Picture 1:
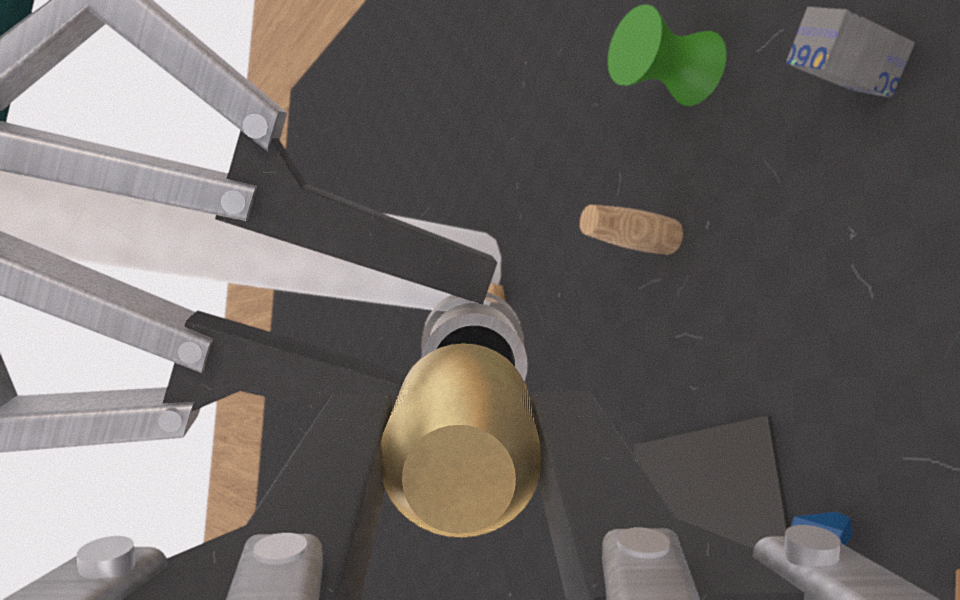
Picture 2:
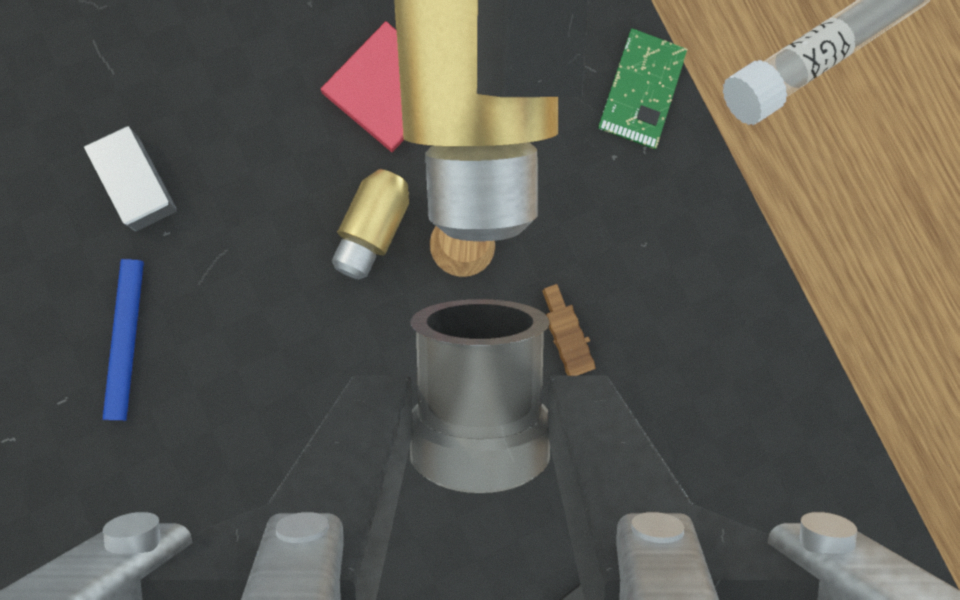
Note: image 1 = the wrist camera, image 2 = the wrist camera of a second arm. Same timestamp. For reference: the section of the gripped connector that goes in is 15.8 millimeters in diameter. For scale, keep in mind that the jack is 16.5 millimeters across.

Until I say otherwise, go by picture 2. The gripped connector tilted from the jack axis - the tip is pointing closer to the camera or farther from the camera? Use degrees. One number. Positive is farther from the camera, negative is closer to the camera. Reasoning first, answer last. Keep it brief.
If it were straight, the gripped connector would be seen about 77° from end-on
It's seen about 75° from end-on
Its rear end leans 77 - 75 = 2° closer to the camera, so its tip points farther from the camera
Final answer: 2
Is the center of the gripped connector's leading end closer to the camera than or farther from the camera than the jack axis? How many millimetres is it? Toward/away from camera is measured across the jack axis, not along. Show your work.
Picture 2: tip at (483, 231), jack at (479, 320)
Picture 1: tip at (465, 386), jack at (474, 365)
Let g be the gap along the axis, d the offset away from picture 2's camera, and s the offset to the right in picture 2
s ≈ 0.5 mm
In picture 2 it looks 13.0 mm out along the axis: 0.94 g + 0.33 d = 13.0
In picture 1 it looks -1.7 mm across the axis (right is positive): 0.93 d - 0.37 s = -1.7
Solving: g = 14.4 mm, d = -1.6 mm
Final answer: Closer, 1.6 mm
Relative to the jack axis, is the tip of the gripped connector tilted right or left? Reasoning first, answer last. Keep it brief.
Tip at (483, 231)
30 mm back along its center line: (476, 12)
If it were straight, that would be at (484, 12)
The difference has a component of 7.2 px left
At about 7.47 px/mm, that's 7.2 / 7.47 = 1.0 mm
Its rear end leans asin(1.0 / 30) = 2° that way, so its tip points right
Final answer: Right
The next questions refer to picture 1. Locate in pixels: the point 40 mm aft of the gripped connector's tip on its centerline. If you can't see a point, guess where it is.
(460, 464)
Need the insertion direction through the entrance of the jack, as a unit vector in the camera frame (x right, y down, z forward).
[-0.02, -0.18, 0.98]
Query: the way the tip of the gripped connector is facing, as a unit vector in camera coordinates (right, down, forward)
[0.00, -0.14, 0.99]
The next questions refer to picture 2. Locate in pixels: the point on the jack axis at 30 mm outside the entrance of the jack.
(479, 121)
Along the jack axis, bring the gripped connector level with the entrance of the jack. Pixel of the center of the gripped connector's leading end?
(483, 324)
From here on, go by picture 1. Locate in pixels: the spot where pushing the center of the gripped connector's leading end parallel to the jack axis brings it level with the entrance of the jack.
(465, 365)
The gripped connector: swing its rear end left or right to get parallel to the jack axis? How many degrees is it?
Right, 1°
